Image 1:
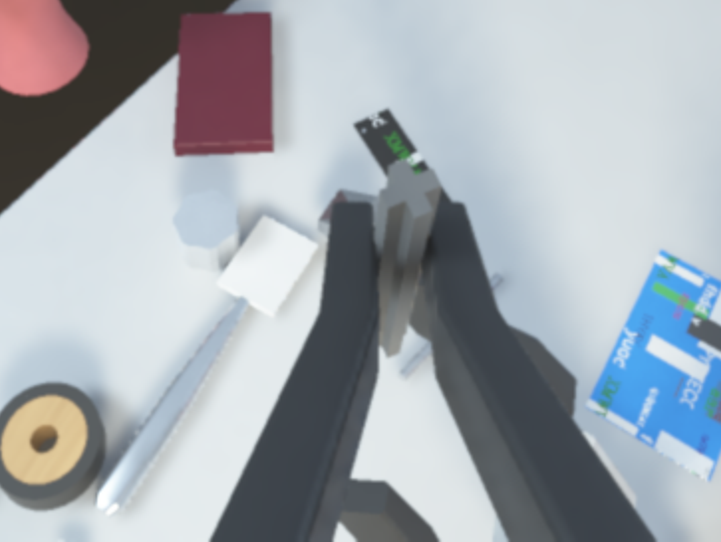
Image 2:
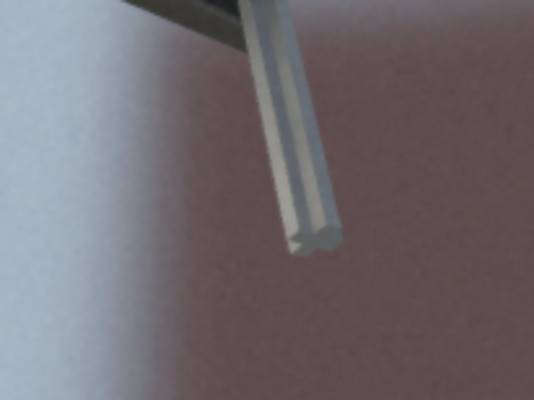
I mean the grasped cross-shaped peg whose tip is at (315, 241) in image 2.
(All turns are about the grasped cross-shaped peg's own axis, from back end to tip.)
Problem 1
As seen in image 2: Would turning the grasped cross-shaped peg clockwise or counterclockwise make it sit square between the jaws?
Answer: Counterclockwise
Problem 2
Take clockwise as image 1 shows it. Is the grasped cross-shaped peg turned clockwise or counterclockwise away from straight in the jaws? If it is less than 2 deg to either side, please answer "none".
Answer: Counterclockwise
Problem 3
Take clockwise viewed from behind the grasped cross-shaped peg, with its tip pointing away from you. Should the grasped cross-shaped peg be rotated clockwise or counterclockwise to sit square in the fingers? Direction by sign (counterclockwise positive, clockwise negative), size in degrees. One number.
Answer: -23
